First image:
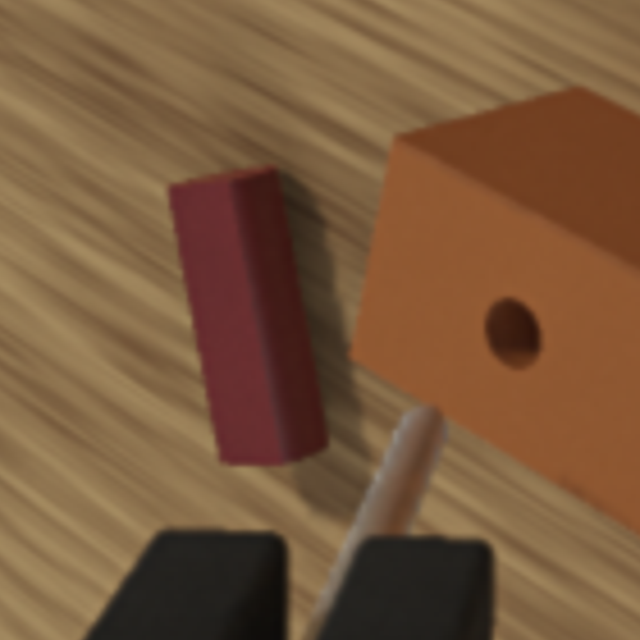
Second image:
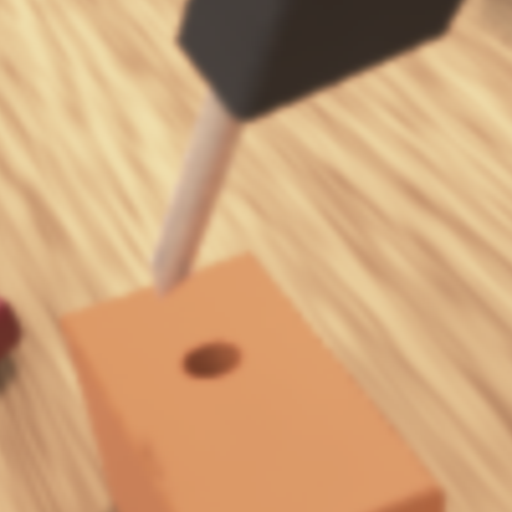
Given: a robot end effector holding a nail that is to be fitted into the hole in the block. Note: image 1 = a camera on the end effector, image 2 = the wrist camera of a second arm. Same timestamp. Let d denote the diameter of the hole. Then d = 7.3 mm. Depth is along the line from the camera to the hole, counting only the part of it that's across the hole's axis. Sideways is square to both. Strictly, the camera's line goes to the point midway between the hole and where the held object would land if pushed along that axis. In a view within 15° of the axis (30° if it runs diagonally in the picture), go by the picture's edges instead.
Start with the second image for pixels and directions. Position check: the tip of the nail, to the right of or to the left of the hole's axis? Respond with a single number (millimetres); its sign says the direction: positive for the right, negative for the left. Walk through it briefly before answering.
Tip at (160, 297), hole at (212, 360)
Gap along the axis ≈ 10.9 mm
Pushed straight in, it lands at (179, 375)
Its miss has a component of 35.2 px to the left
Scale that way ≈ 8.81 px/mm
Offset = 35.2 / 8.81 = 4.0 mm
=> -4.0

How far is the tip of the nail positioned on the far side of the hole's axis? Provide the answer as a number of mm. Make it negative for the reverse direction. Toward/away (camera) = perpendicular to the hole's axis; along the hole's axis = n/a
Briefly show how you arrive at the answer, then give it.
The second image: tip at (160, 297), hole at (212, 360)
The first image: tip at (434, 406), hole at (513, 334)
Let g be the gap along the axis, d the offset away from the second image's camera, and s the offset to the right in the second image
s ≈ -4.0 mm
In the second image it looks 8.0 mm out along the axis: 0.81 g + 0.58 d + 0.01 s = 8.0
In the first image it looks 3.6 mm across the axis (down is positive): -0.82 d - 0.57 s = 3.6
Solving: g = 11.1 mm, d = -1.6 mm
=> -1.6

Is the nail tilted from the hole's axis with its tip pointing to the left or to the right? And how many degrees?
Left, 16 degrees

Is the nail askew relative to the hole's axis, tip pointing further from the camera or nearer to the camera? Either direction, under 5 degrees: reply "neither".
Further

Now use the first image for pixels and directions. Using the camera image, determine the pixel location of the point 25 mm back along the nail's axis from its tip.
(392, 505)

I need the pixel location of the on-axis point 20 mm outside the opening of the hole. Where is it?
(369, 391)

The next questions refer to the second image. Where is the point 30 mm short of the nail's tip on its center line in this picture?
(214, 143)

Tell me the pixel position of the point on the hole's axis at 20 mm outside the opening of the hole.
(178, 212)

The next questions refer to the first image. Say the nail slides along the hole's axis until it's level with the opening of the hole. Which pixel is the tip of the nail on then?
(509, 374)

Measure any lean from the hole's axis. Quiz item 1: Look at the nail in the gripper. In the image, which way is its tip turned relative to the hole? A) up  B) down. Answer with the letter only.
A
